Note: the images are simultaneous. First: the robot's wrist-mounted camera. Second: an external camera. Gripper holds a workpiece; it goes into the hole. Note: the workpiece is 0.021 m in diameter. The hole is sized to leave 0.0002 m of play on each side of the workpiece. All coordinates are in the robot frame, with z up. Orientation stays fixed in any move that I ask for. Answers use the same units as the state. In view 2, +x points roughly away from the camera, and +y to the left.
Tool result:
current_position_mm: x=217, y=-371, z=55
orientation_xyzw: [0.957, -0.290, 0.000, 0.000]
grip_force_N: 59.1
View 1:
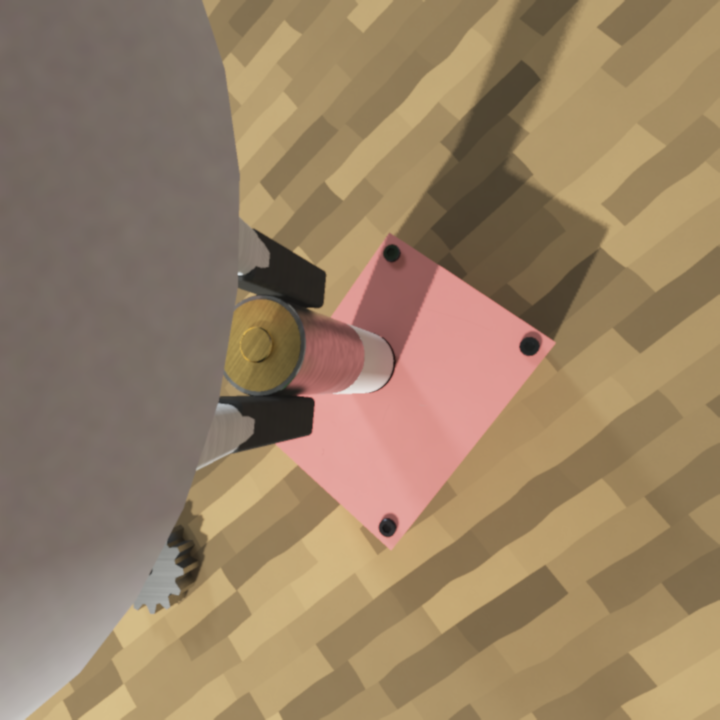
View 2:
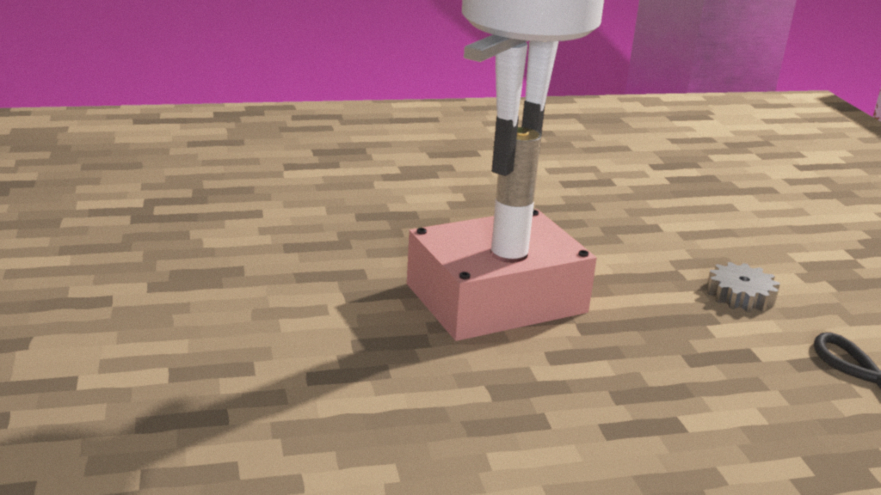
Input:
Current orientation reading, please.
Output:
[0.957, -0.290, 0.000, 0.000]

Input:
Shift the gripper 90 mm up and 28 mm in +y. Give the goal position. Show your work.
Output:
Now at x=217, y=-371, z=55
Move by x=0, y=28, z=90
x: 217 + 0 = 217
y: -371 + 28 = -343
z: 55 + 90 = 145
Final answer: x=217, y=-343, z=145
